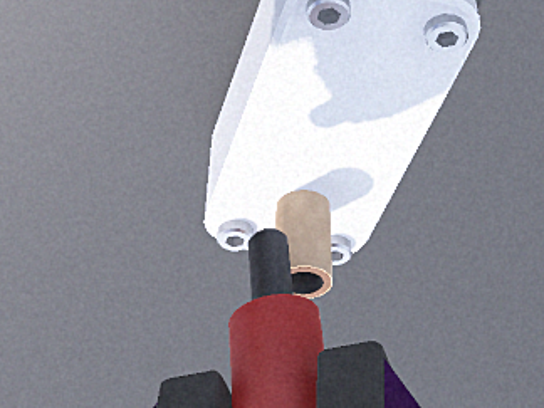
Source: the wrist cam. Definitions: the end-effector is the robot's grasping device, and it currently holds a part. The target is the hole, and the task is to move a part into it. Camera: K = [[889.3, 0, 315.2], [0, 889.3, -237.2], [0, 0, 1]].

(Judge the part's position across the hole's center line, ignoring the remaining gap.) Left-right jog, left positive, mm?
-5 mm

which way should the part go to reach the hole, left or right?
right

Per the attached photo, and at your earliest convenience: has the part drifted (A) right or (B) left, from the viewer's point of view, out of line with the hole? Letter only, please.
B

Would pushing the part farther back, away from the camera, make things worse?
No

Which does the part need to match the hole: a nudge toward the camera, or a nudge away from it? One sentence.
It needs a nudge away from the camera.

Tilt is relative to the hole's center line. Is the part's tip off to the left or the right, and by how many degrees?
The left, 6°
